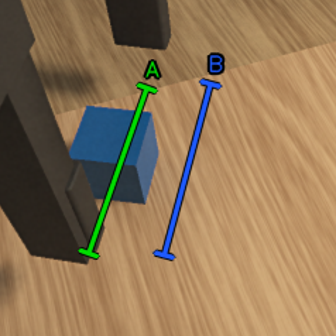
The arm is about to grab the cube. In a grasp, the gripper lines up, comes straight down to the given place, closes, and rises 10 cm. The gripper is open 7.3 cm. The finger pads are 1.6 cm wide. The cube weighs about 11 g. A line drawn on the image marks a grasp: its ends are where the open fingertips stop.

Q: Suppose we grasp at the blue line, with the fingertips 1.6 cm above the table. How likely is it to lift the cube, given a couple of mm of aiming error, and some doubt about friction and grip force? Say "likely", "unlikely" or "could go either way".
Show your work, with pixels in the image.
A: Open fingertips: (164, 255) and (210, 83)
Way in: clear.
Between the pads: nothing. They close 0.7 cm to the side of it.
Answer: unlikely
